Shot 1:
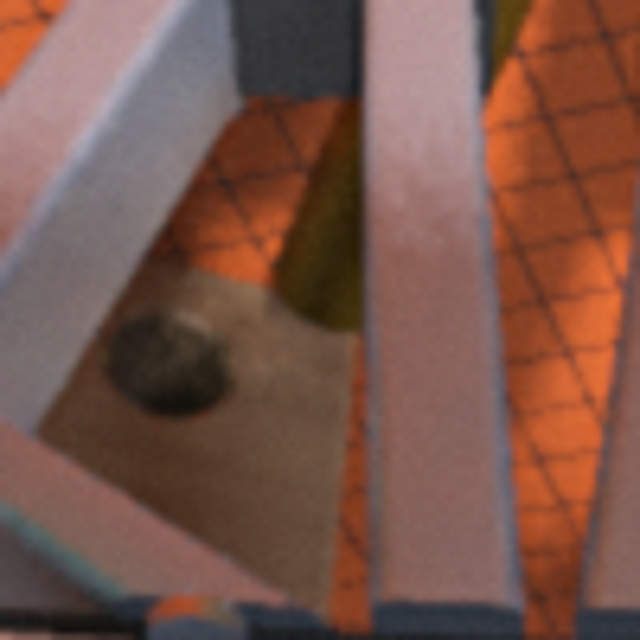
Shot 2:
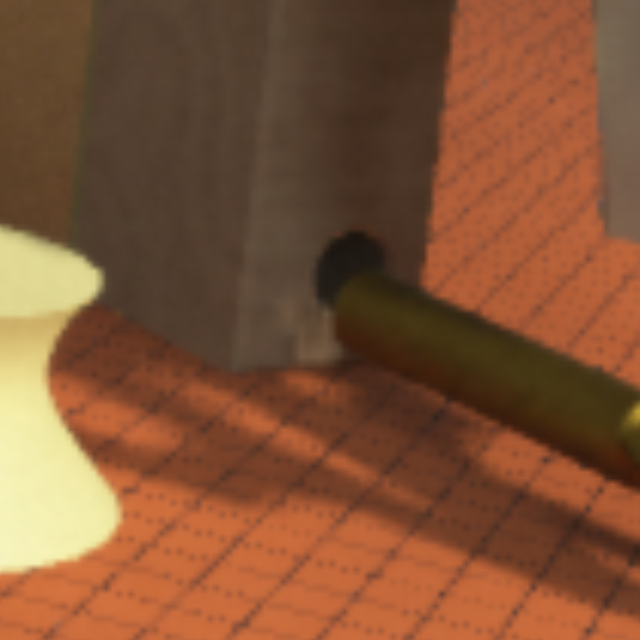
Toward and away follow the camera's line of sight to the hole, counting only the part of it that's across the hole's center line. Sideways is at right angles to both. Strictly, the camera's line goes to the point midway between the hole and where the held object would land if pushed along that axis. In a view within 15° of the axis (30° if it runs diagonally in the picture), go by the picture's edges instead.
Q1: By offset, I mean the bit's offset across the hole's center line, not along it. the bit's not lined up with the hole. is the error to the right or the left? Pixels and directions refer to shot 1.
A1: to the right
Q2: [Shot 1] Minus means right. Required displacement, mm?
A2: 12.4 mm
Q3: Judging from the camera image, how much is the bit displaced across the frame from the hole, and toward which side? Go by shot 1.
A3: 12.4 mm toward the right
